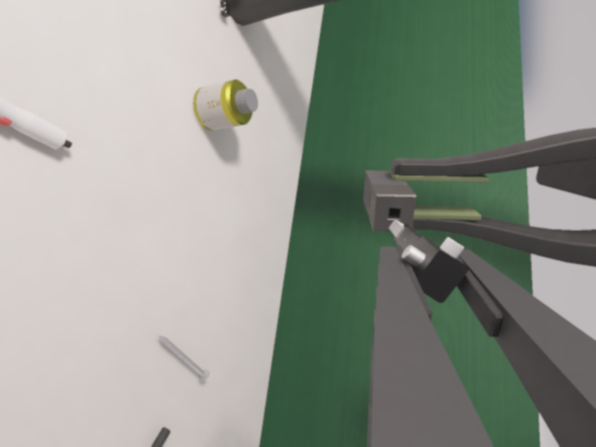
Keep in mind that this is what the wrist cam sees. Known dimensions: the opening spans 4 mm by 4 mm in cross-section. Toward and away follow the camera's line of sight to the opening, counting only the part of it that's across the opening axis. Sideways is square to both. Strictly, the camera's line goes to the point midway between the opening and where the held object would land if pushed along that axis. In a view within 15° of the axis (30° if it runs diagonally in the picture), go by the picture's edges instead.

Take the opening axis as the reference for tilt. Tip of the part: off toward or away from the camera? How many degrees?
Away, 11°
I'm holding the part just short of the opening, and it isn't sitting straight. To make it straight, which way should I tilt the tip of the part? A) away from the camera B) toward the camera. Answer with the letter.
B
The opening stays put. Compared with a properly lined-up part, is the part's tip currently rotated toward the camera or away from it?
The tip is rotated 11° away from the camera.
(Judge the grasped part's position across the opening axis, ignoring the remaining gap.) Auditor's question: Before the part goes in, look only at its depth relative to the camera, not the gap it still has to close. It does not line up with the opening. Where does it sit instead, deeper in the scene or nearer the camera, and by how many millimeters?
Deeper in the scene, 1.6 mm
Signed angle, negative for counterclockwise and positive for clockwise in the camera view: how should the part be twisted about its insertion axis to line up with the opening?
-31°
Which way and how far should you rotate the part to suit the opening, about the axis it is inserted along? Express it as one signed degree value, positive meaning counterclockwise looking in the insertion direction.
+31°
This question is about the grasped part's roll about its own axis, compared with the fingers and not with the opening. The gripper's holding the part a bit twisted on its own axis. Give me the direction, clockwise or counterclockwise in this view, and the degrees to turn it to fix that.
Counterclockwise, 31°
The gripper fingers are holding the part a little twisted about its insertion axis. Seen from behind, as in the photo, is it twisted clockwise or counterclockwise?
Clockwise
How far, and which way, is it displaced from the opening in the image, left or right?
1.3 mm left
